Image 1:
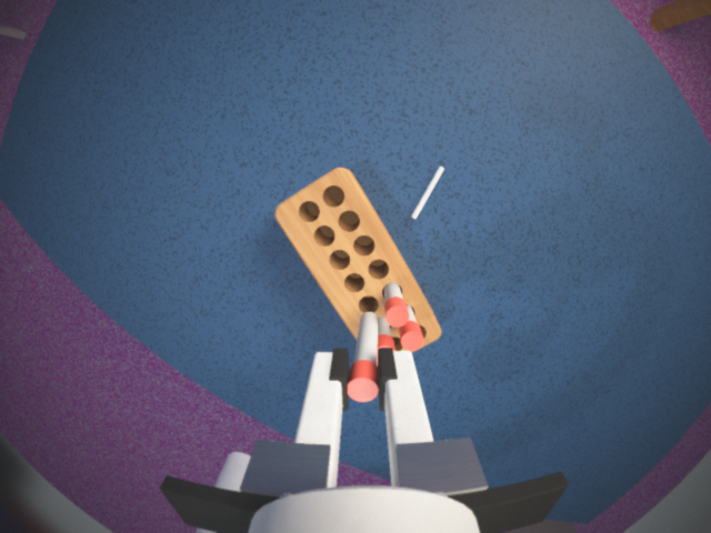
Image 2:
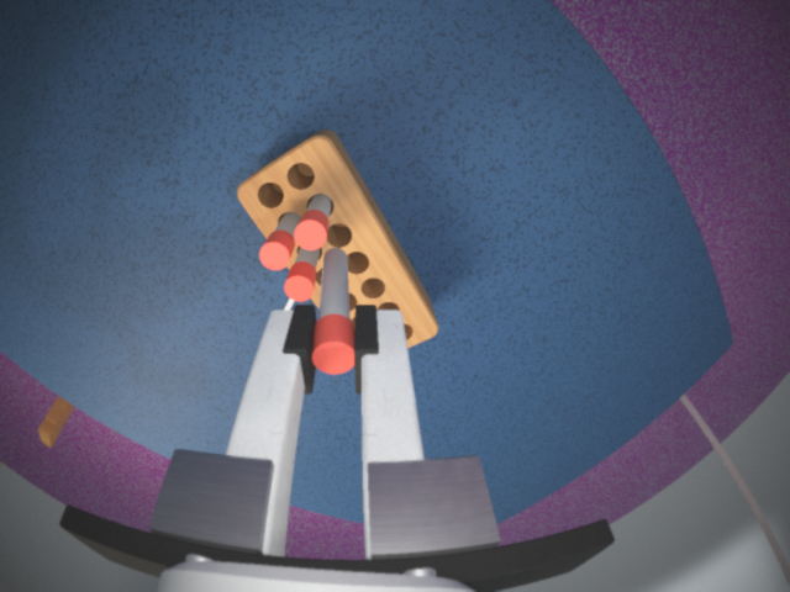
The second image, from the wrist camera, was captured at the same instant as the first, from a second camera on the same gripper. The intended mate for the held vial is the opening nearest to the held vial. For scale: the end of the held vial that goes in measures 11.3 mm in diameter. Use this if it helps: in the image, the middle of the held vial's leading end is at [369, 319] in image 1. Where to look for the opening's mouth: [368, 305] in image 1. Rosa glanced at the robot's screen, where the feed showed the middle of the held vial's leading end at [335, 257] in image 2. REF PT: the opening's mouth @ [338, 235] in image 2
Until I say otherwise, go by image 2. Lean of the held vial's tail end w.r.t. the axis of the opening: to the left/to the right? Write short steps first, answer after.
Tip at [335, 257]
50 mm back along its center line: [334, 319]
If it were straight, that would be at [327, 320]
The difference has a component of 6.8 px to the right
At about 2.84 px/mm, that's 6.8 / 2.84 = 2.4 mm
Its tail end leans asin(2.4 / 50) = 3° that way, so its tip points to the left
=> right
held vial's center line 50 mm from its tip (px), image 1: [365, 364]
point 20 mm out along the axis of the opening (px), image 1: [368, 317]
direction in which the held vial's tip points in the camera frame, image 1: [0.08, -0.29, 0.95]
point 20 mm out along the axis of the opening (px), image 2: [336, 251]
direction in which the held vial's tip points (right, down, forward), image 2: [-0.13, -0.53, 0.84]
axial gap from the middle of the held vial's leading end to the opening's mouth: 24.6 mm
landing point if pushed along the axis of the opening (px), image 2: [338, 237]
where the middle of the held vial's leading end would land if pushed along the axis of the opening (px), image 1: [368, 303]

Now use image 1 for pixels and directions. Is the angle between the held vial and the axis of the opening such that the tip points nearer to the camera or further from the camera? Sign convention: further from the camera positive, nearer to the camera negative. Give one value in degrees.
0
